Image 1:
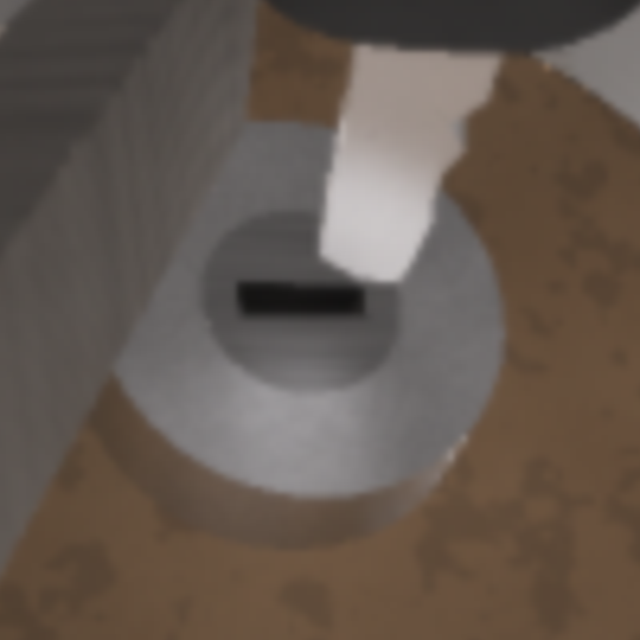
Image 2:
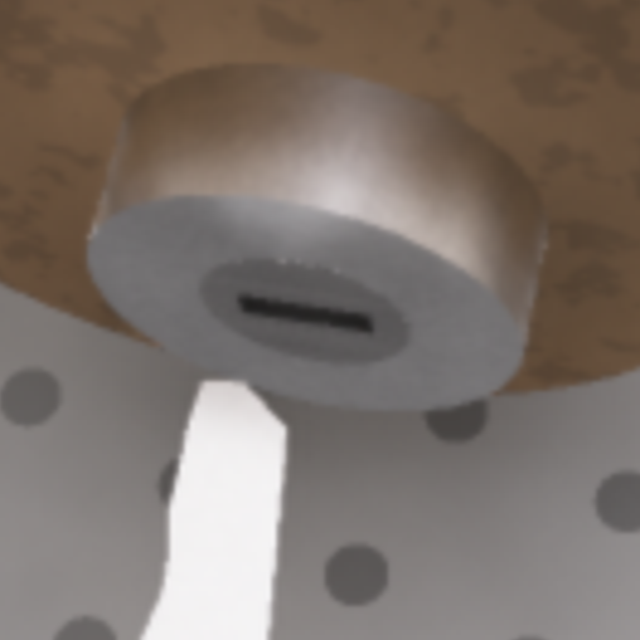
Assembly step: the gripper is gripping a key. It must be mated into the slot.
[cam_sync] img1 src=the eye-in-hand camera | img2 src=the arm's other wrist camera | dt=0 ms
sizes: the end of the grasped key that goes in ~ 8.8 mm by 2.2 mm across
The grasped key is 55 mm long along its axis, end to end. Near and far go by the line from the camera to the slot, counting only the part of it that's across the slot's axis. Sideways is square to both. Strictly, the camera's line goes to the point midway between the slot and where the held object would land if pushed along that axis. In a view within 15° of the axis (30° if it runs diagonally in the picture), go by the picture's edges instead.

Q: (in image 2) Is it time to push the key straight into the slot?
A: Not yet. Swing the key's rear end 8° left and 3° away from the camera, pivoting on its tip. Roll it 7° counterclockwise, as seen from its rear end. Shift the key 4.1 mm right. Then push it straight in.
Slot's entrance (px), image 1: (301, 300)
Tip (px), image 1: (379, 266)
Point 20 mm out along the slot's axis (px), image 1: (366, 157)
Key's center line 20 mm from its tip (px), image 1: (412, 120)
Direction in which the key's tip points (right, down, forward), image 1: [-0.09, 0.56, 0.83]
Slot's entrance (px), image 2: (305, 313)
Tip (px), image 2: (224, 388)
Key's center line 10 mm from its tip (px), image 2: (210, 527)
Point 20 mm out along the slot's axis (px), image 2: (240, 587)
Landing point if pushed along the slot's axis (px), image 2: (246, 299)
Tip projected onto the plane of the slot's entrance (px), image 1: (357, 311)

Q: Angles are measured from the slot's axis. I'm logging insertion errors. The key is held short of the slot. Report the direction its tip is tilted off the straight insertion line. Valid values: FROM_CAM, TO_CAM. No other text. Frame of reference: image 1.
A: FROM_CAM

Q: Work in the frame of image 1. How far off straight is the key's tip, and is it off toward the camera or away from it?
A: 5°, away from the camera

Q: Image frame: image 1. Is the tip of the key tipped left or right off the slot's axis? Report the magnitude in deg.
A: Right, 7°

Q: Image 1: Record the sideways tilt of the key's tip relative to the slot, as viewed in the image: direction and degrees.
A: Right, 7°
